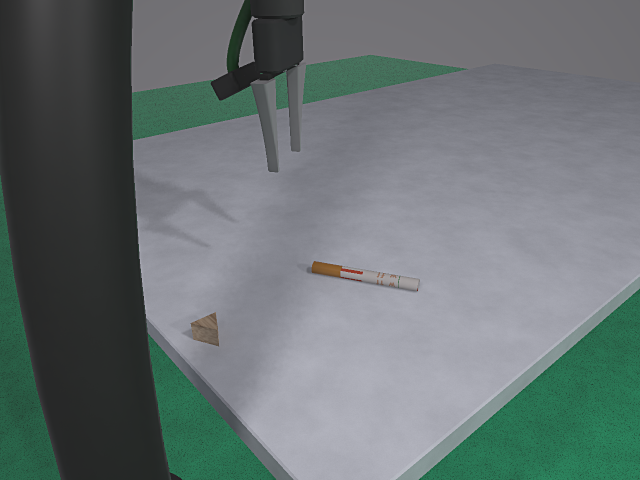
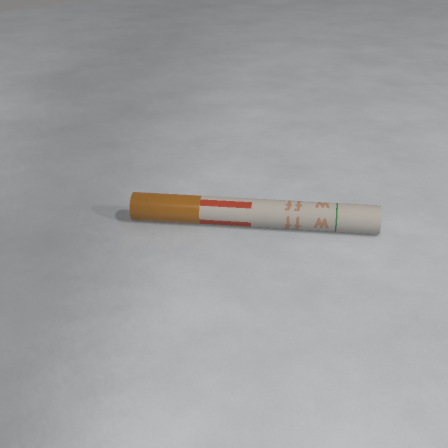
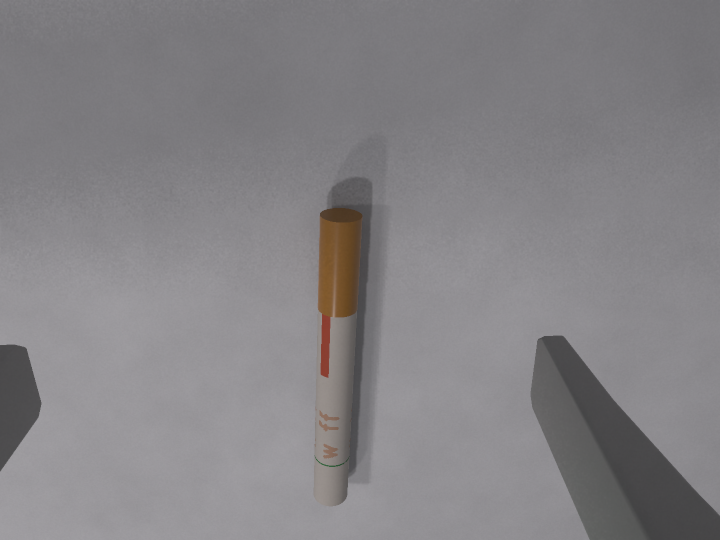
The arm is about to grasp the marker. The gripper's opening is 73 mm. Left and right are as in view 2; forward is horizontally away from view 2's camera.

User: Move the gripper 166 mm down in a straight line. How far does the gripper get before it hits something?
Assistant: About 156 mm
